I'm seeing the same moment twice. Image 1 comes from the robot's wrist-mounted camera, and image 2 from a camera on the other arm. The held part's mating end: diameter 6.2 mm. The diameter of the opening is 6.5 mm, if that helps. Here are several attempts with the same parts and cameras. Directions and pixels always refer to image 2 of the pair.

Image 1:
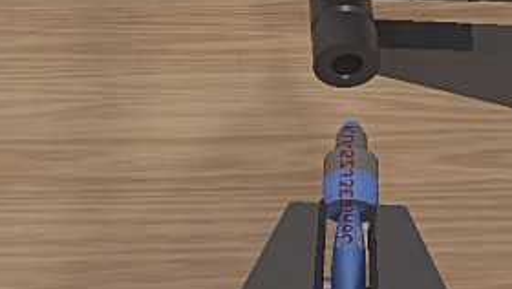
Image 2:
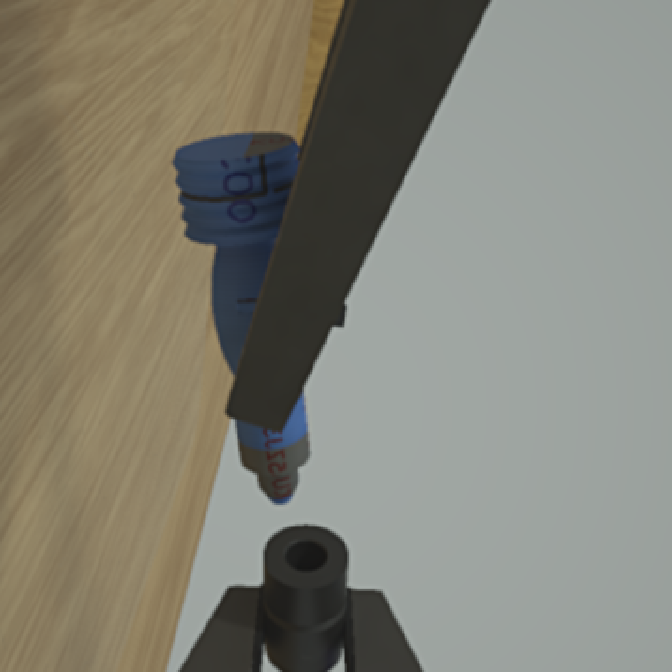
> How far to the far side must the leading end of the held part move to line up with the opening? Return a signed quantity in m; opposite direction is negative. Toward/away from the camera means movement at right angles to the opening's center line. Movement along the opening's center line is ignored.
0.000
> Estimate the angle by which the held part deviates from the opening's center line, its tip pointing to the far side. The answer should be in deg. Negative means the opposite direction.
-6
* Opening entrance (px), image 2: [306, 554]
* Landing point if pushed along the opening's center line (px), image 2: [281, 554]
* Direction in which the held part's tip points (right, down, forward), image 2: [0.10, 0.86, 0.50]

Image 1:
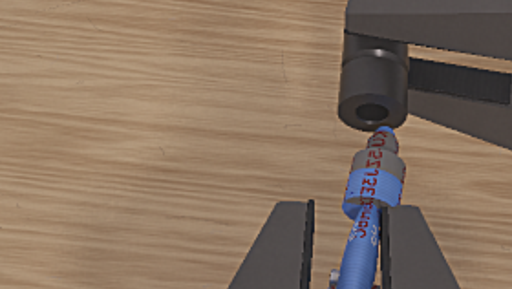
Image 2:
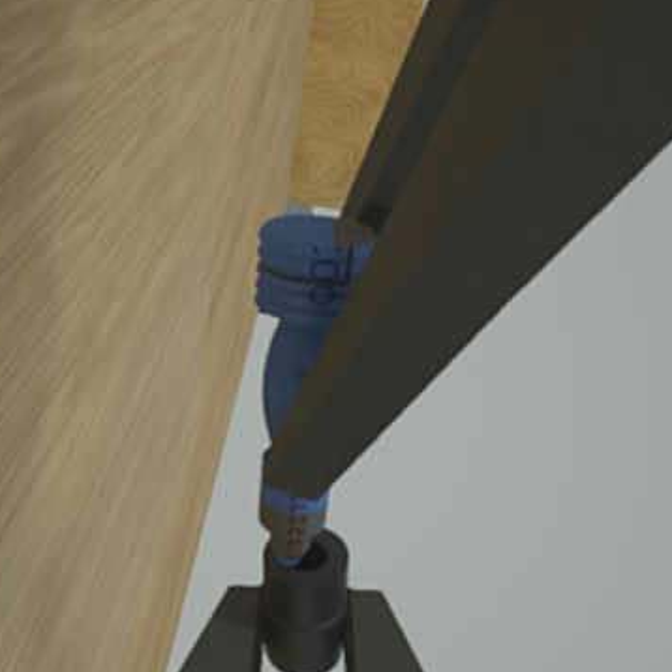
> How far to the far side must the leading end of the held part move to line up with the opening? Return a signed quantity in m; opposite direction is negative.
+0.003
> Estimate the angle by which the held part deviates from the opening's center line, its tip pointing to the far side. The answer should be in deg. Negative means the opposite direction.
-7
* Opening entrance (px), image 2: [306, 554]
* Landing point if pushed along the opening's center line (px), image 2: [287, 567]
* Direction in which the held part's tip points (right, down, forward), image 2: [-0.08, 0.87, 0.48]

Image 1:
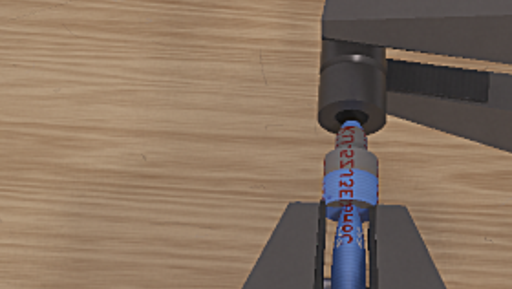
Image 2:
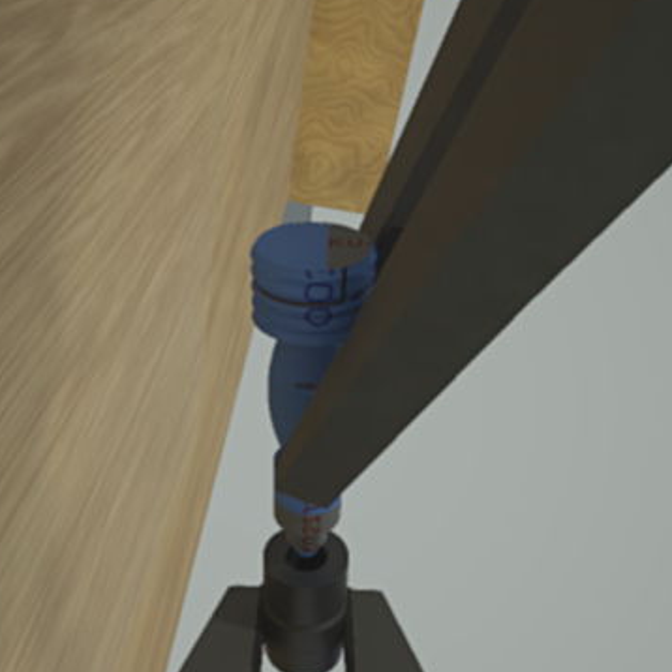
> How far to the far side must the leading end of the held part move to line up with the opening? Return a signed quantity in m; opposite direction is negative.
0.000
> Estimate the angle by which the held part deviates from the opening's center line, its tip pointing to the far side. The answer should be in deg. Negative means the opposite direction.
0
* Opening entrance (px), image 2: [306, 554]
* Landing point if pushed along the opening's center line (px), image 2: [306, 554]
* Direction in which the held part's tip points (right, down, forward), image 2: [0.00, 0.81, 0.59]

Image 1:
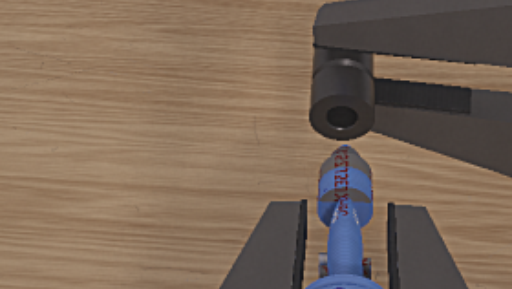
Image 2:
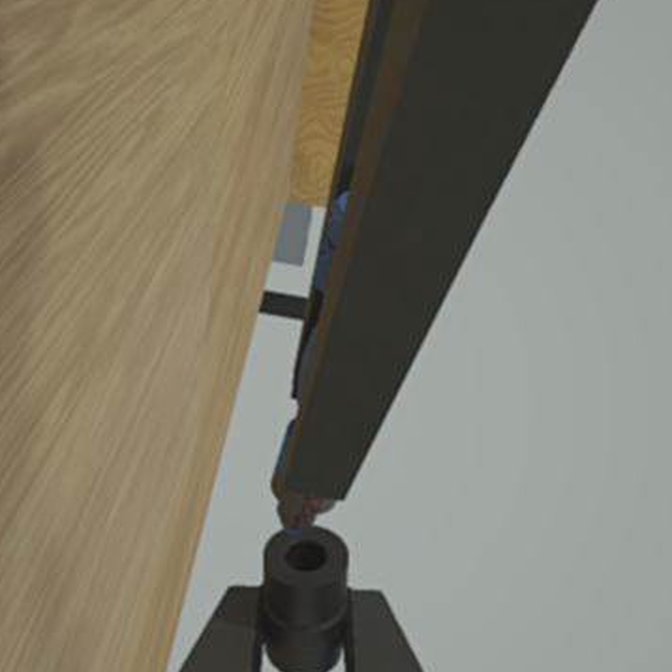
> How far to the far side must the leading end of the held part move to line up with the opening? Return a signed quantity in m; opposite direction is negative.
+0.001
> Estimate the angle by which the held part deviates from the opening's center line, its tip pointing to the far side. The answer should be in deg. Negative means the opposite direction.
+1
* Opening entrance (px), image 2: [306, 554]
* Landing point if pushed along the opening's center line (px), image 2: [291, 558]
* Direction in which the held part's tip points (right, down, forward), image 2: [-0.23, 0.78, 0.59]
